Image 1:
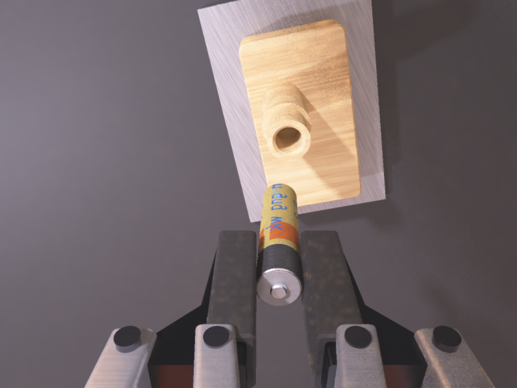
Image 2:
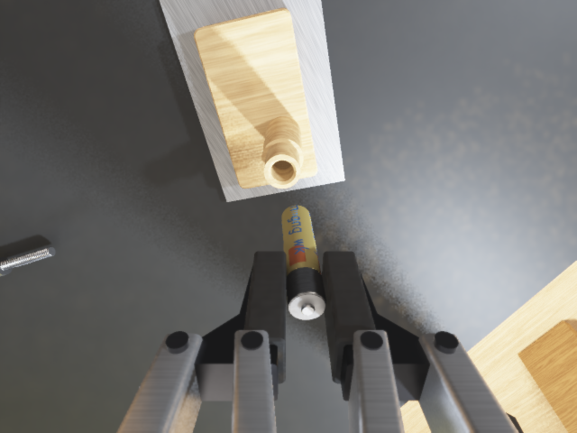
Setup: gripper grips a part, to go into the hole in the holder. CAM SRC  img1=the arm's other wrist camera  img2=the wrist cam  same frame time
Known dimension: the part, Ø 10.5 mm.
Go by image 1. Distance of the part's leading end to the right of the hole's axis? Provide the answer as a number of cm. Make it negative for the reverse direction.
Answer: -0.6

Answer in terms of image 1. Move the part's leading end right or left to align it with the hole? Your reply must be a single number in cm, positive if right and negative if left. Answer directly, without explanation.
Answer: 0.6

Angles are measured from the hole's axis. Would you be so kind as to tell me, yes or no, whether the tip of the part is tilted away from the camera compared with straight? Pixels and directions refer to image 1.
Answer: Yes

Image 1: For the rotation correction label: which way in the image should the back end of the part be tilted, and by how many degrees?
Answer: Right, 3°

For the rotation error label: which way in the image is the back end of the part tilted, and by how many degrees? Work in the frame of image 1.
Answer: Left, 3°

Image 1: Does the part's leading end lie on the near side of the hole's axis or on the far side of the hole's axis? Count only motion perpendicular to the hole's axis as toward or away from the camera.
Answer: far side
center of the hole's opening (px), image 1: (289, 141)
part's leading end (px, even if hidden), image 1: (279, 198)
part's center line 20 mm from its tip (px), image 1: (279, 231)
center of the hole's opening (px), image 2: (282, 172)
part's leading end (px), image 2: (295, 217)
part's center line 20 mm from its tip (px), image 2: (300, 250)
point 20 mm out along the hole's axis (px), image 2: (281, 191)
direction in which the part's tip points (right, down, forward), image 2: [-0.05, -0.55, 0.83]
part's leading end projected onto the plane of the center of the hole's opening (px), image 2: (293, 168)
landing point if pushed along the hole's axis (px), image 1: (275, 145)
